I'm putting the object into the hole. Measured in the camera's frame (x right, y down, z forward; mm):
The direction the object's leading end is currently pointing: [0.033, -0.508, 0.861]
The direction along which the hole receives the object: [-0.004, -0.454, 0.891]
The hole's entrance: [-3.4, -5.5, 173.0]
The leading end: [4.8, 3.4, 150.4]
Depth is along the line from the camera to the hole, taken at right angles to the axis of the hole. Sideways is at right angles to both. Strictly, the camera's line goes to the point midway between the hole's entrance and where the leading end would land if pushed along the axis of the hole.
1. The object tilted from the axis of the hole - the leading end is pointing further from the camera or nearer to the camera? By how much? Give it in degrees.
Nearer, 4 deg

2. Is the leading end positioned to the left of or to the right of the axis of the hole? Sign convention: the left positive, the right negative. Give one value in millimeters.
-8.1

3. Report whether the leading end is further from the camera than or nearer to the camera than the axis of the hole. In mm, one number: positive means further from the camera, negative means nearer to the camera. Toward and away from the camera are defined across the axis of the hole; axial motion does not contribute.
-2.2

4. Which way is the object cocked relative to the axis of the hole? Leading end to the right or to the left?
Right
